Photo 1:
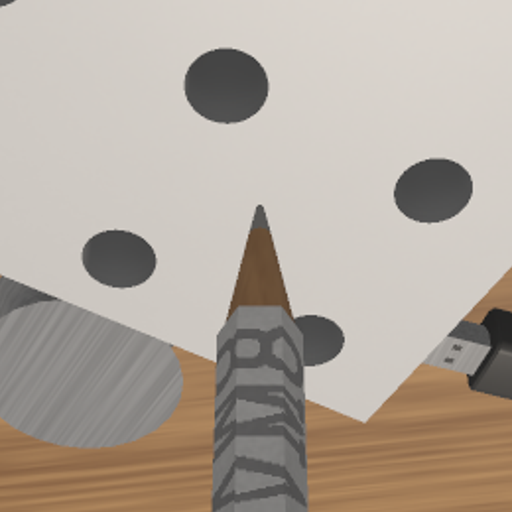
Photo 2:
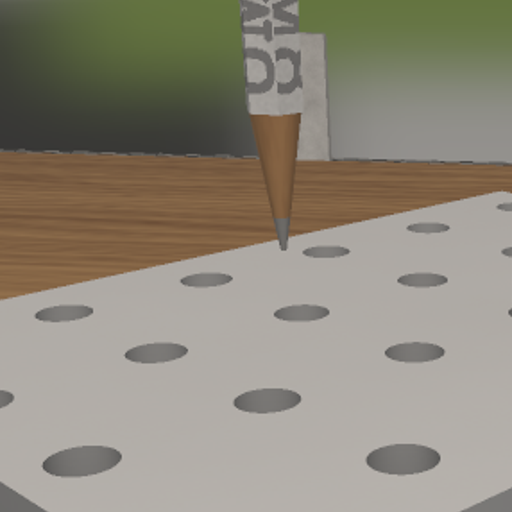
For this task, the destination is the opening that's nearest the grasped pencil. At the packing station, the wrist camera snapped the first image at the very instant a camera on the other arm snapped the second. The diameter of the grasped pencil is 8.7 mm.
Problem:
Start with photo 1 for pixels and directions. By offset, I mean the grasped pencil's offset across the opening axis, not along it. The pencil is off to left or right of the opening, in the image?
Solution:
Right
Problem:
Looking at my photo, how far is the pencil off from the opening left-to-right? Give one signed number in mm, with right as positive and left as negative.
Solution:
+4.2 mm
